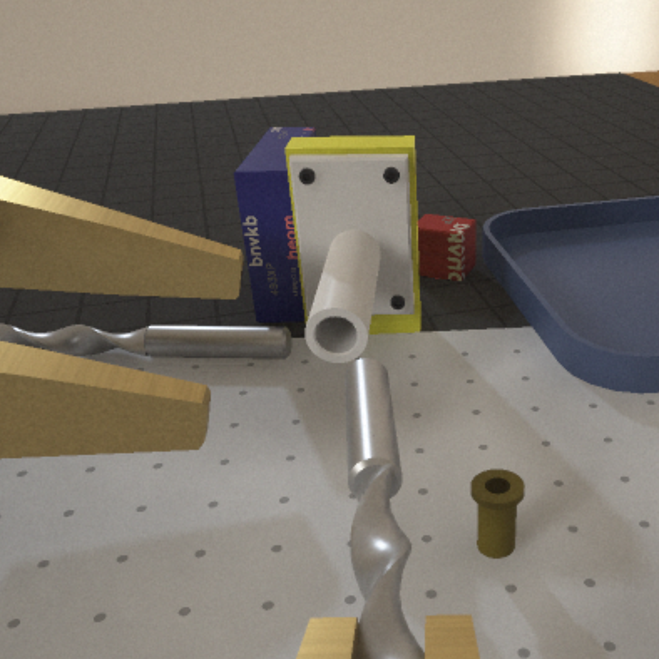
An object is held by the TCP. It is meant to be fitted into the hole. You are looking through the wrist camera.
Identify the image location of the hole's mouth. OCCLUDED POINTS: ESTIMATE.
(336, 336)
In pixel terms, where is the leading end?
(366, 375)
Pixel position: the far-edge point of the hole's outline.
(333, 353)
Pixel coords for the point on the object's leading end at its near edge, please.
(369, 360)
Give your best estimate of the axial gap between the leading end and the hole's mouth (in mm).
20 mm
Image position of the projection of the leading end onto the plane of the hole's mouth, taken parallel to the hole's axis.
(371, 339)
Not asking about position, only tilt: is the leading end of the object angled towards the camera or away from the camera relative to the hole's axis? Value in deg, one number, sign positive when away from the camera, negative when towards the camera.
6
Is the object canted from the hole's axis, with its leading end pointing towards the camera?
no
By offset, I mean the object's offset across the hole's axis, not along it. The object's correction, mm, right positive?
-10 mm
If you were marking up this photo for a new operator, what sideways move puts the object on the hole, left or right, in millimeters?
Left, 10 mm
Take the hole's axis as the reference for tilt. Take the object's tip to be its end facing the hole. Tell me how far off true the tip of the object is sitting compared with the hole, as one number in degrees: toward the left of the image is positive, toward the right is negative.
6°
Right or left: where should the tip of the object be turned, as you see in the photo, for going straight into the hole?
right
